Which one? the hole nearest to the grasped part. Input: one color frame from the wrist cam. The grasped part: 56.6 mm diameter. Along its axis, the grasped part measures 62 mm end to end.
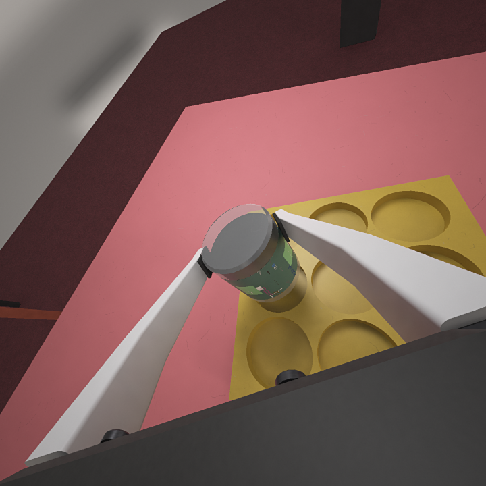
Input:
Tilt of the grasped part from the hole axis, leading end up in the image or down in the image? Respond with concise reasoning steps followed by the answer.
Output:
Leading end at (269, 271)
50 mm back along its center line: (241, 243)
If it were straight, that would be at (250, 246)
The difference has a component of 4.8 px up in the image
At about 1.21 px/mm, that's 4.8 / 1.21 = 4.0 mm
Its tail end leans asin(4.0 / 50) = 5° that way, so its leading end points down in the image
Answer: Down
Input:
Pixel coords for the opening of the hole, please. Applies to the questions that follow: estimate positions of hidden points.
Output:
(277, 282)
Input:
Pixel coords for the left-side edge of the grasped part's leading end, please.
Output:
(244, 277)
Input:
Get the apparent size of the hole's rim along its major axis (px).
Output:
57 px
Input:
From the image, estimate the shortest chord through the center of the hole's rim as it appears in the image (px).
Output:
54 px
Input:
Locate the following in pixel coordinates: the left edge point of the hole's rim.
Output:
(251, 286)
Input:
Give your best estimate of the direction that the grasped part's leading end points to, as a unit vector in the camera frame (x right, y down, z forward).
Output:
[0.50, 0.51, 0.70]
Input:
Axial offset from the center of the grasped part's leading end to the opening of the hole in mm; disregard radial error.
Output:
Unclear at this size: about 18 to 40 mm. A closer look would help.
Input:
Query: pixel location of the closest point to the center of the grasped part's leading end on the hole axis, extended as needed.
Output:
(270, 272)
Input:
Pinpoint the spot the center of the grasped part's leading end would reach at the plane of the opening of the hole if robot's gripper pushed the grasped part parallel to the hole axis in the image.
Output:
(276, 282)
